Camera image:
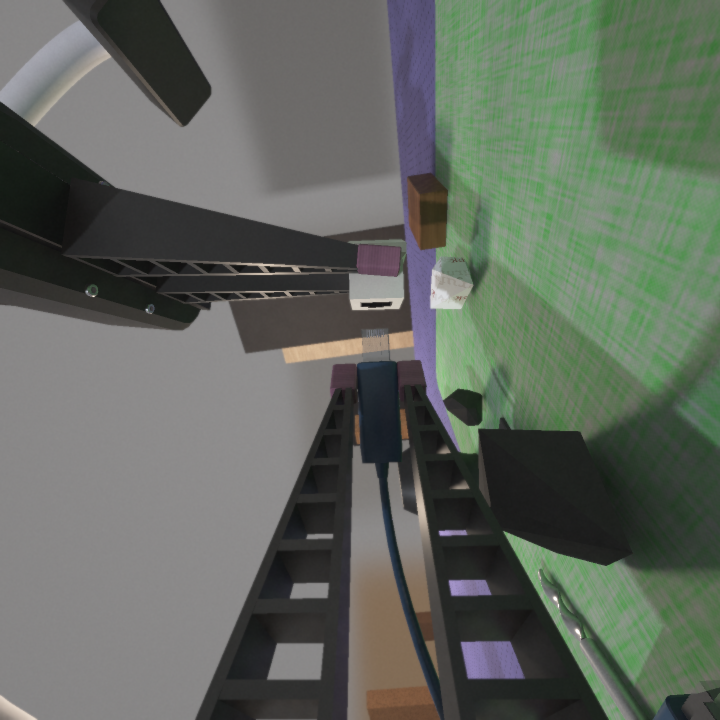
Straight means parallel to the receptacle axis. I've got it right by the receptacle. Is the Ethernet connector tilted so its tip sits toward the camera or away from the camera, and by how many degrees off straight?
Tip away from the camera, 9.8°

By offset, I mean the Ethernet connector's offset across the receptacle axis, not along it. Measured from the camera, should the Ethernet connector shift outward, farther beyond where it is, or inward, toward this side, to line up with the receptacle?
Inward

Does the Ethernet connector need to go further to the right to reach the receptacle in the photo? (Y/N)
Y

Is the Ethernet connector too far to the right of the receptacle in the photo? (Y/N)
N
